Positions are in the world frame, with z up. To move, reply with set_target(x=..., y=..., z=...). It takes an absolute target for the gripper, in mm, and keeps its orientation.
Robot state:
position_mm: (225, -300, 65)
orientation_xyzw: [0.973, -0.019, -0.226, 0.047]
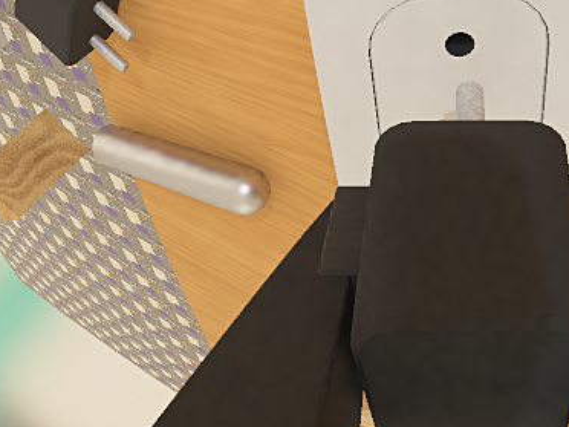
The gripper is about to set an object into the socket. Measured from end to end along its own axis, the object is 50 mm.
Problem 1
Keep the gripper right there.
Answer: set_target(x=225, y=-300, z=65)
